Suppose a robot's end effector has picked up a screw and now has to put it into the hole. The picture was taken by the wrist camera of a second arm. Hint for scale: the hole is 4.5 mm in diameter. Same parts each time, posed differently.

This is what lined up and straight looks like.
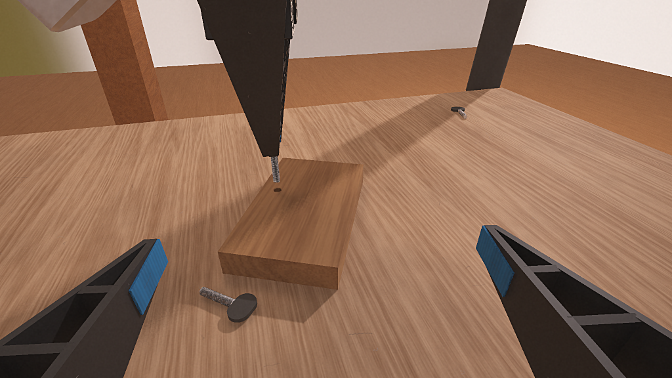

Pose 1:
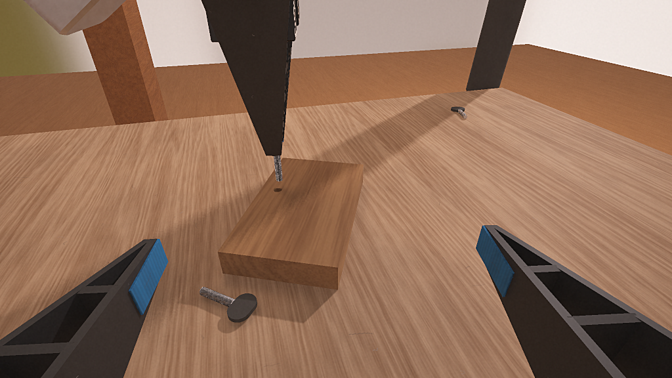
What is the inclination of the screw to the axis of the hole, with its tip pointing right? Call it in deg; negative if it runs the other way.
0
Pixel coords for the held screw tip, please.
(279, 179)
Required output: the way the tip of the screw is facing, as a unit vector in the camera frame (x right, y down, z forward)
[0.01, 0.85, 0.53]
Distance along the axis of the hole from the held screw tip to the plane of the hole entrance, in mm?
5 mm

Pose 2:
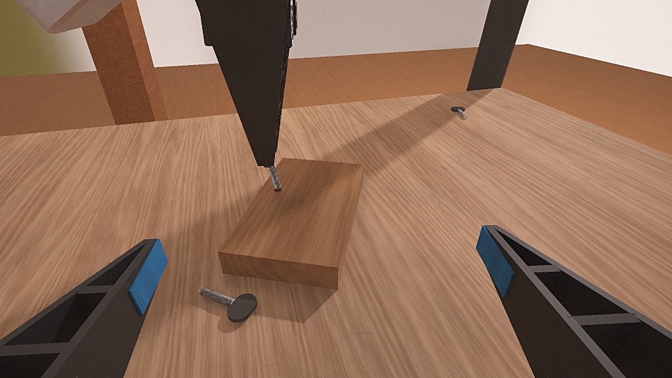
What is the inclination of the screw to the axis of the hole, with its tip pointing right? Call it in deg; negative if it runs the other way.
8
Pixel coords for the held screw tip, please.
(277, 186)
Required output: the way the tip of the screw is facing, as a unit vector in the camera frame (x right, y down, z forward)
[0.11, 0.74, 0.66]
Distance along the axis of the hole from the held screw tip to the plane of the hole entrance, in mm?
3 mm

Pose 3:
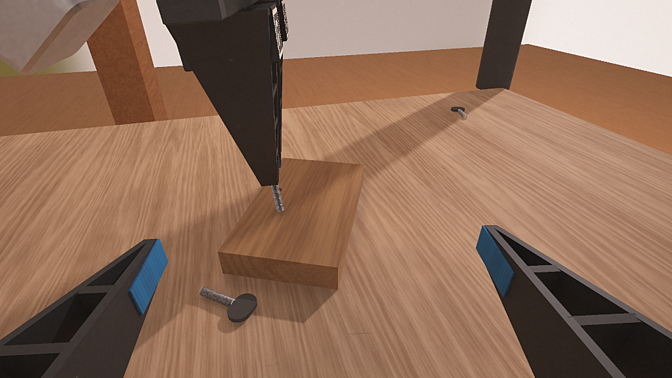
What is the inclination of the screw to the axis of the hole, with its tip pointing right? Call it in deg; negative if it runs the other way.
6
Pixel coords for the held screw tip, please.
(280, 210)
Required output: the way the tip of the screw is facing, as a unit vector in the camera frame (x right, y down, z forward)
[0.11, 0.87, 0.48]
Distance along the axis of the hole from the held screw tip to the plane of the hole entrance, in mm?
0 mm

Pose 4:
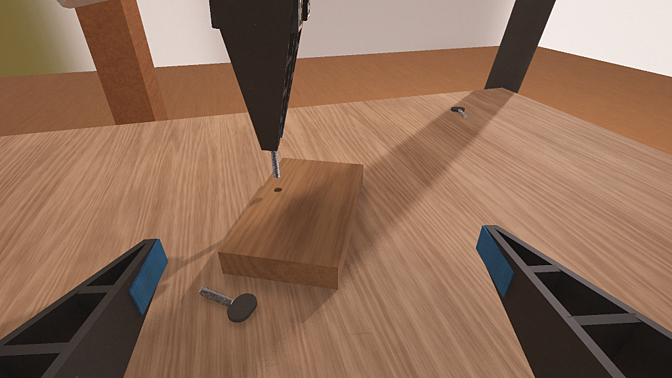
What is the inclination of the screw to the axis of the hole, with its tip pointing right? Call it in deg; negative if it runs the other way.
0
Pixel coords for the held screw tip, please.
(276, 177)
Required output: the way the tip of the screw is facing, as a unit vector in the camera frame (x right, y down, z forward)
[0.00, 0.88, 0.48]
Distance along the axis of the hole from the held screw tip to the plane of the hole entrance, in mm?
9 mm

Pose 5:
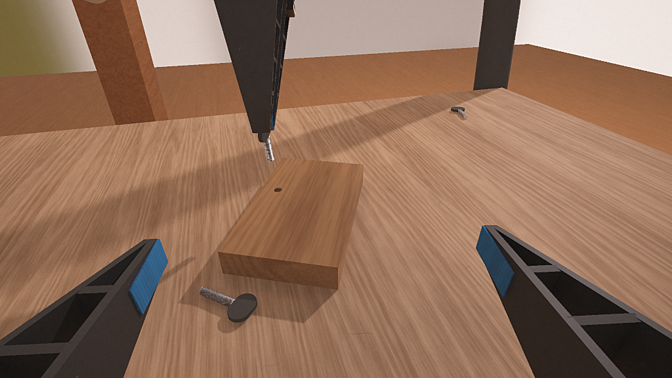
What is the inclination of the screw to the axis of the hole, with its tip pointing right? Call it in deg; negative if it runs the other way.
3
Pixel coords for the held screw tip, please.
(270, 159)
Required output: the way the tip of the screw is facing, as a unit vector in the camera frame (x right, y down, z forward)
[-0.01, 0.61, 0.79]
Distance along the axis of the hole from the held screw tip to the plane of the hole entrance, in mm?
20 mm

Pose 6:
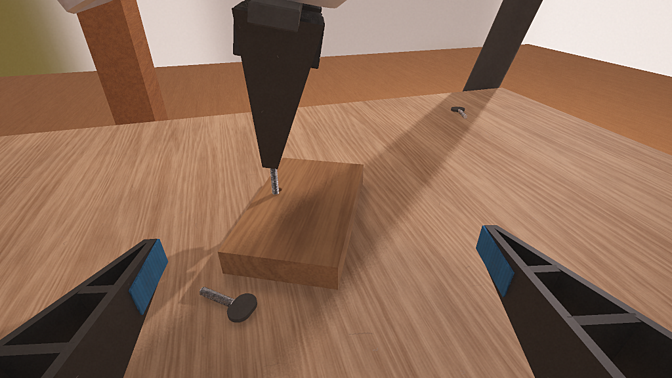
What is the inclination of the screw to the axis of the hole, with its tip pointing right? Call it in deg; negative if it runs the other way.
-1
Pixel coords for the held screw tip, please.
(275, 193)
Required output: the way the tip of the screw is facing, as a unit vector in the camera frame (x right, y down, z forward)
[0.01, 0.90, 0.43]
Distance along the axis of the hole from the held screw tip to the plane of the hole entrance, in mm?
0 mm
